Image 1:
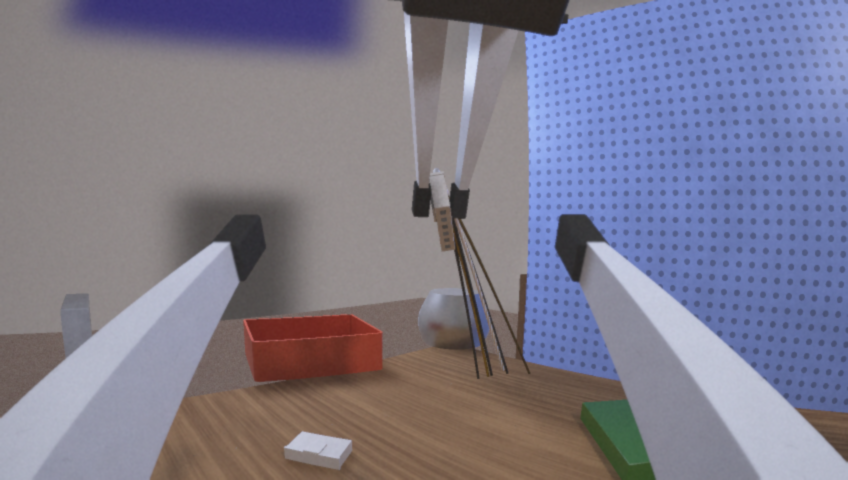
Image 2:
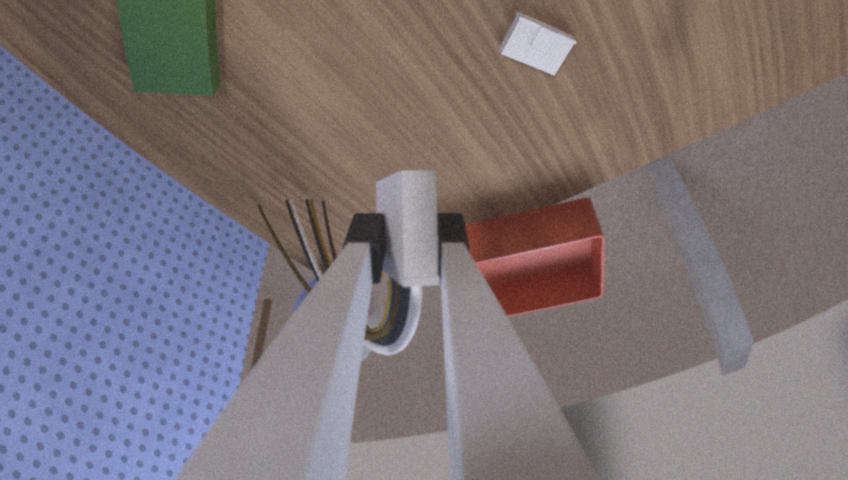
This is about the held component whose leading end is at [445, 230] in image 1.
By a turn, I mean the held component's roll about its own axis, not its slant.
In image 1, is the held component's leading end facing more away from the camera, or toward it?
Toward
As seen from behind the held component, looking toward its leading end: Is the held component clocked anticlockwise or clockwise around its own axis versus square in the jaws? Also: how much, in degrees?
16° clockwise
